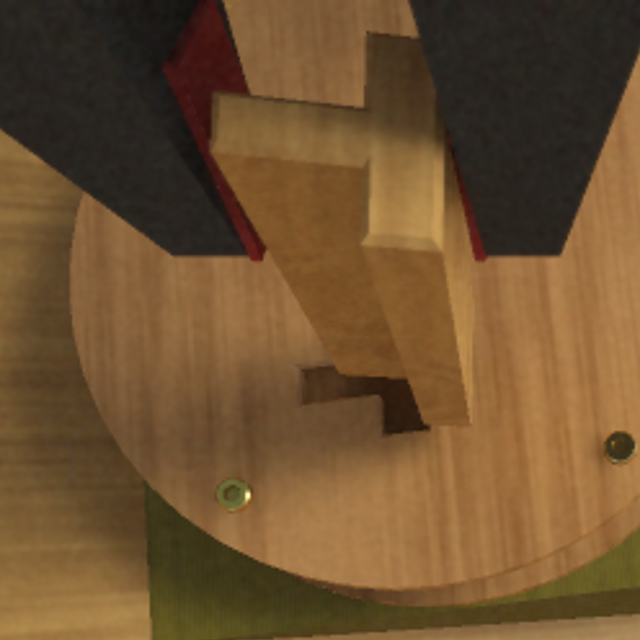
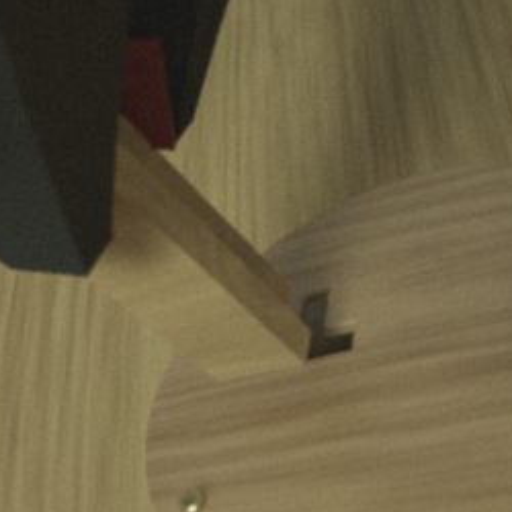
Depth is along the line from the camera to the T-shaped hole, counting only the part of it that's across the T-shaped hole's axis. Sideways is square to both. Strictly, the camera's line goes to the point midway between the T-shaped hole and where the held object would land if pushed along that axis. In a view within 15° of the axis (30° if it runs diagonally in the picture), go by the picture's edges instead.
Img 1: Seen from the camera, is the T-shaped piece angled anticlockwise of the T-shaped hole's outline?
No

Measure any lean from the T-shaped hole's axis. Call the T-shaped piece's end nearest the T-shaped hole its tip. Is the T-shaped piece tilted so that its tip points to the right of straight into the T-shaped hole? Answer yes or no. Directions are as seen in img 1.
no

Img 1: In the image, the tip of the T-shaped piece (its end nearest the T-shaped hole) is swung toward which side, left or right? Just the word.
left

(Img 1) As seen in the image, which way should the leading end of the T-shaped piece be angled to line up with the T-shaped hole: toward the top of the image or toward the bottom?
bottom

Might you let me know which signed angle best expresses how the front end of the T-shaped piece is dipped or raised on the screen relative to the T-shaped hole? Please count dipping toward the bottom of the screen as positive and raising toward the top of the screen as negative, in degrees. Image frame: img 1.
-5°

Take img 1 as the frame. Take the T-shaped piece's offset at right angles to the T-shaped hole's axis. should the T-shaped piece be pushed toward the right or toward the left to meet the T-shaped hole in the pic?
toward the left

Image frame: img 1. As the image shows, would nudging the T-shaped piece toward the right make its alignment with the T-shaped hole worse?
Yes

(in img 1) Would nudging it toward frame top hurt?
No

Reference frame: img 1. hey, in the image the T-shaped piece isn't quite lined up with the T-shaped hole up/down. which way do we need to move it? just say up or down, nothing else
up

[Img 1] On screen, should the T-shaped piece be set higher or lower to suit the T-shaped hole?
higher
